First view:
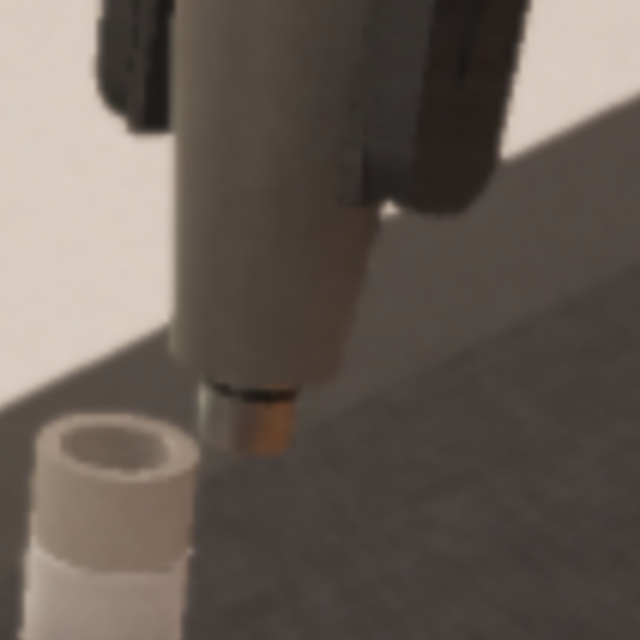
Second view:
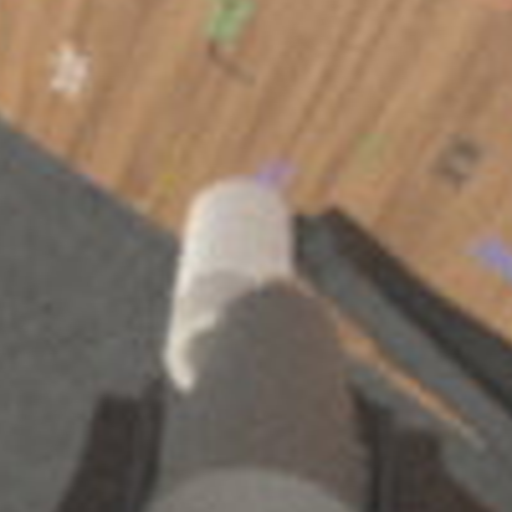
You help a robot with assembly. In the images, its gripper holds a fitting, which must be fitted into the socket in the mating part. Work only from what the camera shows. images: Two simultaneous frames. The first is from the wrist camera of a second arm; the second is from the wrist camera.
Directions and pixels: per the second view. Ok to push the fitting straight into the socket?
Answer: Not yet. Tilt the fitting's back end 3° to the far side, pivoting on its tip. Move the fitting 5 mm left and 7 mm to the far side. Then push it straight in.
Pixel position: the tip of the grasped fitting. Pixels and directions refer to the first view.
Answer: (243, 437)
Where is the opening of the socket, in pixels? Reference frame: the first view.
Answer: (118, 445)
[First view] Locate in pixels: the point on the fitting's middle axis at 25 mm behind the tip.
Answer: (293, 81)
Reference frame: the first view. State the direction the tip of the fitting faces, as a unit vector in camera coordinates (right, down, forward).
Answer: [-0.10, 0.96, 0.26]
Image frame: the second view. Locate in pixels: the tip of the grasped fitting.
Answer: (279, 304)
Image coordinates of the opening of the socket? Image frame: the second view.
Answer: (224, 358)
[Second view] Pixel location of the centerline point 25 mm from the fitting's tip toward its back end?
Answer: (262, 475)
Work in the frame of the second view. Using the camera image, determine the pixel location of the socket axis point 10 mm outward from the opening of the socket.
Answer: (216, 427)
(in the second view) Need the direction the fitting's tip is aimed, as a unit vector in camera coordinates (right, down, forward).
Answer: [0.08, -0.42, 0.90]
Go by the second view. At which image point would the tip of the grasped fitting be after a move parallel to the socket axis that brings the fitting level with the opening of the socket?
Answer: (279, 300)
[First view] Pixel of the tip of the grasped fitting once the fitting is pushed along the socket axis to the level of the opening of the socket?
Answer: (242, 445)
